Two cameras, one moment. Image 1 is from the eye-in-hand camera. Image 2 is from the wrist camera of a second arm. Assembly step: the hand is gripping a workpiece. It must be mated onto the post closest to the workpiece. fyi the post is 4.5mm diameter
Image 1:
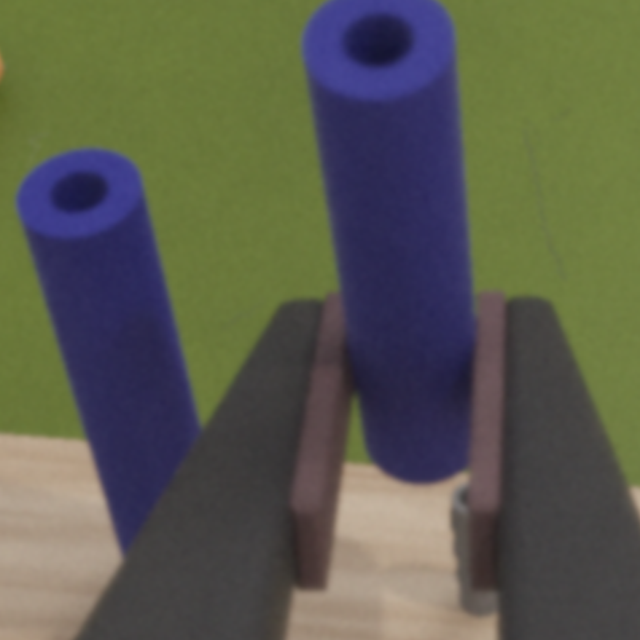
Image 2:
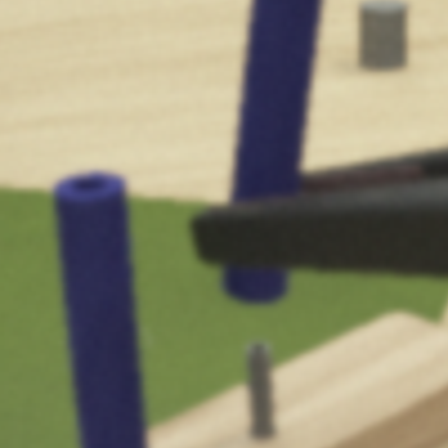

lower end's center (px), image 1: (423, 434)
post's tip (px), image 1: (470, 497)
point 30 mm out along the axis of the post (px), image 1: (444, 267)
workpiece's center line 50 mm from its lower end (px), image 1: (379, 54)
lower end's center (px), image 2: (254, 289)
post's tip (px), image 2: (258, 347)
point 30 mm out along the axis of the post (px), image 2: (250, 166)
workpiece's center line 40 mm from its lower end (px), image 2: (282, 40)
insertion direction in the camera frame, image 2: [-0.04, 0.87, 0.48]
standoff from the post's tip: 12 mm
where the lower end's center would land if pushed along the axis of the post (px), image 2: (257, 359)
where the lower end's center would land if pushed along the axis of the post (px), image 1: (434, 519)

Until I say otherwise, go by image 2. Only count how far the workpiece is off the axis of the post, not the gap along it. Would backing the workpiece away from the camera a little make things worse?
No

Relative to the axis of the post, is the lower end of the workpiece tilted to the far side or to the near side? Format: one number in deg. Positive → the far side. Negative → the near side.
+4

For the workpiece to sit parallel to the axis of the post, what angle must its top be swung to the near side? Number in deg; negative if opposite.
-4

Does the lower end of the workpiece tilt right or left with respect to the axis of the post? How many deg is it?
left, 8°

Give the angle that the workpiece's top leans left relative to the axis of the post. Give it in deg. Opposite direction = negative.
-8

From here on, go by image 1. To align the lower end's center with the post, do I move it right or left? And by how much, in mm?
right, 3 mm

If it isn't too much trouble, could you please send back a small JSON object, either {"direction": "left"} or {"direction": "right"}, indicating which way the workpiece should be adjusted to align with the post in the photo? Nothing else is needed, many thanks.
{"direction": "right"}

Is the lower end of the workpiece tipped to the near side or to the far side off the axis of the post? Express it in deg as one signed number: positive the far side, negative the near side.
+9
